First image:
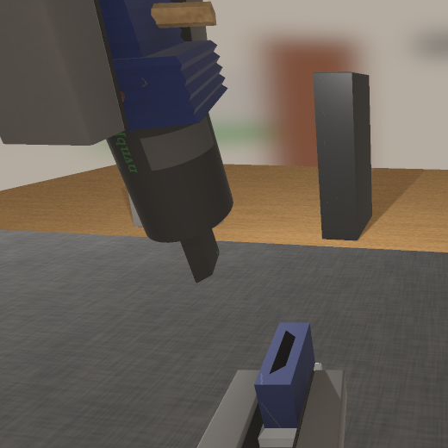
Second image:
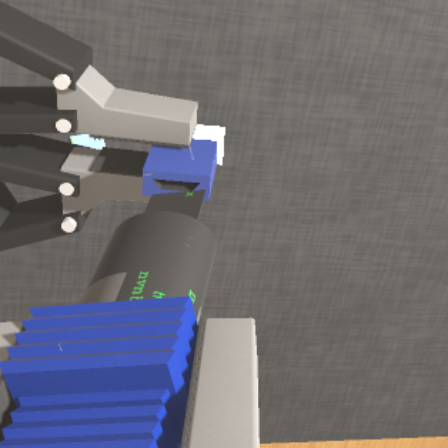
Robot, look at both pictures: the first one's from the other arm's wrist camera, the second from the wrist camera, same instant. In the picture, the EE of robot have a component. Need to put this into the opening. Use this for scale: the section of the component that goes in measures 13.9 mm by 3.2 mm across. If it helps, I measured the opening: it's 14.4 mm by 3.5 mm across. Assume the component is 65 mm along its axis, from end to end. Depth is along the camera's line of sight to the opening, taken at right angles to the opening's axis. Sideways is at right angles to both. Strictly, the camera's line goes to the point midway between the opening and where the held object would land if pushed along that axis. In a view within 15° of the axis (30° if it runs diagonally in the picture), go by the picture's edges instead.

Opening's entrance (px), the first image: (284, 350)
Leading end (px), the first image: (209, 264)
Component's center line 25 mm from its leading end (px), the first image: (180, 180)
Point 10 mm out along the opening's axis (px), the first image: (279, 323)
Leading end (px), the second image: (180, 197)
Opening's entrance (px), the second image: (176, 185)
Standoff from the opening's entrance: 24.9 mm
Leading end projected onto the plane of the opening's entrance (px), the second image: (196, 136)
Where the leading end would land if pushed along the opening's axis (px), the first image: (227, 334)
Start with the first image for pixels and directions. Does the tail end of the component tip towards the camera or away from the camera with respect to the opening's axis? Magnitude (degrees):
2° towards
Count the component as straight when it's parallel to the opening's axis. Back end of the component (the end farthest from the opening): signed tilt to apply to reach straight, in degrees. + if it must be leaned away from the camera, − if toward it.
2°
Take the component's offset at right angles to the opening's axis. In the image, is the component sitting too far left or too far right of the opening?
Left
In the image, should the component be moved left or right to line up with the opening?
Right
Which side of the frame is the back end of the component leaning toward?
Left
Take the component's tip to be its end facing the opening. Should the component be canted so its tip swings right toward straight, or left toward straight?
Left
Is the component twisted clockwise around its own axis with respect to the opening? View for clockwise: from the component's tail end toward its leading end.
No
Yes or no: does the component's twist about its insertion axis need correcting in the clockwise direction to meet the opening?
Yes
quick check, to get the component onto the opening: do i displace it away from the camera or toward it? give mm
toward the camera, 13.6 mm
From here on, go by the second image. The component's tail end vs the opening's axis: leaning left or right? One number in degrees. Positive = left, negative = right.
3
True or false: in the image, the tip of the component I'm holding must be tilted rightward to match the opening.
False
